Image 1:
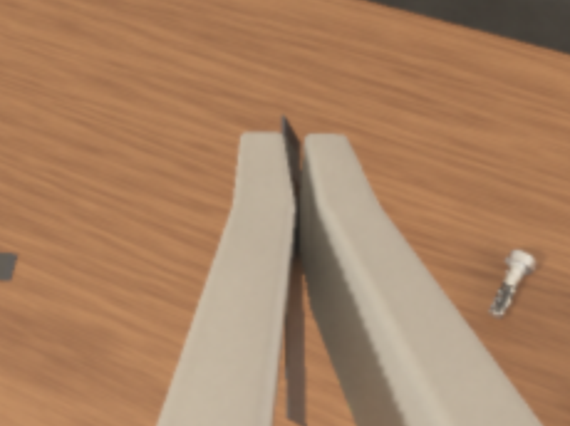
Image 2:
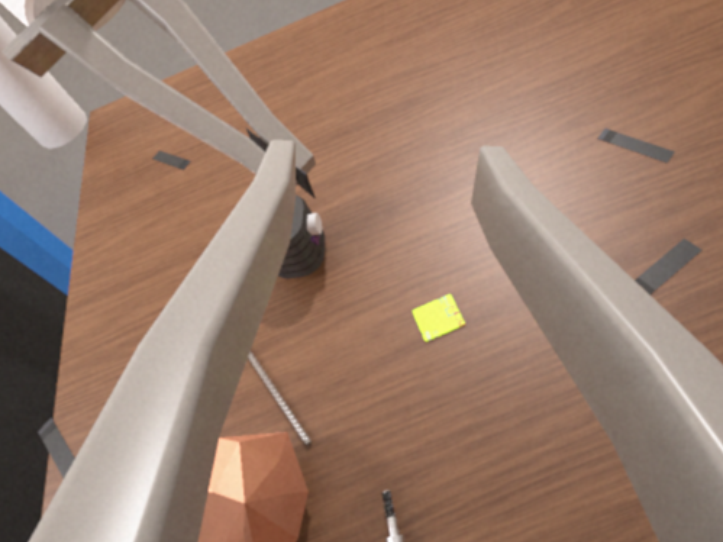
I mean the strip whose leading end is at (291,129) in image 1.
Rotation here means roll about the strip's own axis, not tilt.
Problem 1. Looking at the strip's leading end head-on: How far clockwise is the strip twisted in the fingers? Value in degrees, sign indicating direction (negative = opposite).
20.1

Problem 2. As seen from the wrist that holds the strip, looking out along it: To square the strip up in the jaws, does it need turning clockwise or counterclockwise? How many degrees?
Clockwise, 20.1 degrees
